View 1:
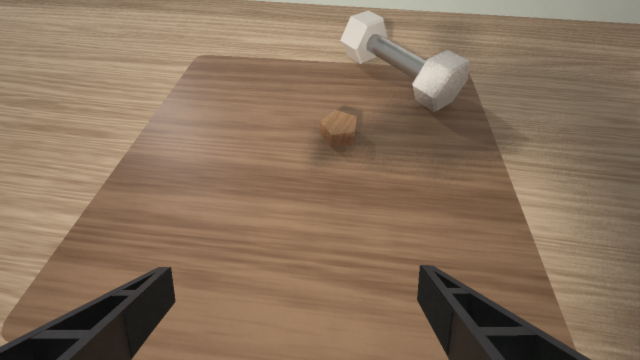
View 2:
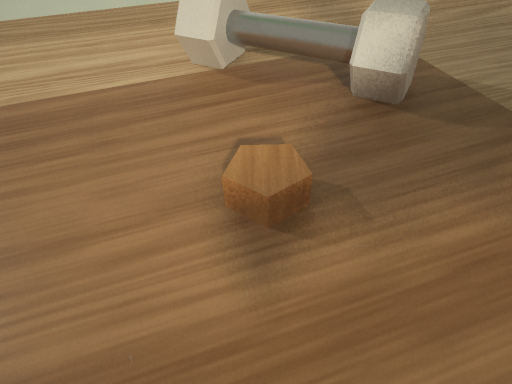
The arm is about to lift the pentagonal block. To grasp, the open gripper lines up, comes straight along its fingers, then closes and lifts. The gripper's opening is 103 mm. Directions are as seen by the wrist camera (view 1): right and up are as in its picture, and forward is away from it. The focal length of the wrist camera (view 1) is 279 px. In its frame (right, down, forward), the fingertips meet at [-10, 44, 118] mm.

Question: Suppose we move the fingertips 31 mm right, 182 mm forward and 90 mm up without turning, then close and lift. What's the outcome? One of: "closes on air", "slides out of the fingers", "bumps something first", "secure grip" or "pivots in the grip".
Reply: secure grip

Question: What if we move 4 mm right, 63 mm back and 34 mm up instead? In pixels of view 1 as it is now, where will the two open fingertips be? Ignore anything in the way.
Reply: [23, 233] and [550, 229]

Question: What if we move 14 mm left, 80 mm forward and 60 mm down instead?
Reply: [213, 327] and [359, 326]
